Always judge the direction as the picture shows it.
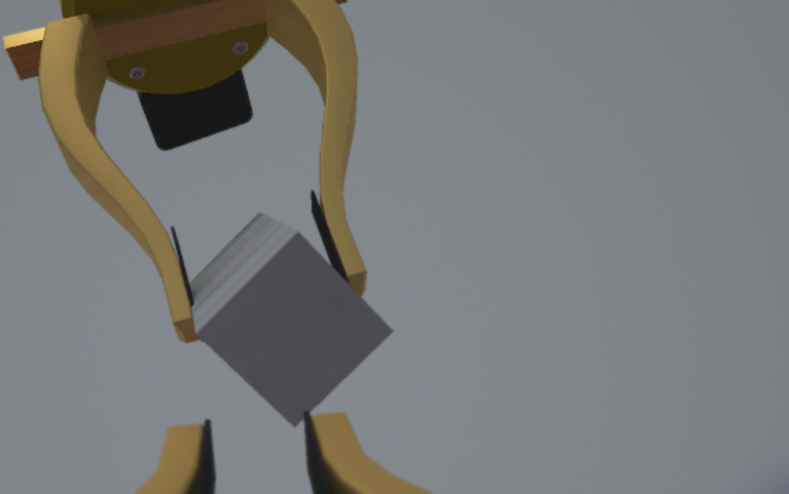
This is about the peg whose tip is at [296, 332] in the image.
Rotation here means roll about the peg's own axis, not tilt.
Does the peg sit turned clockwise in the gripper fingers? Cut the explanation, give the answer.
no
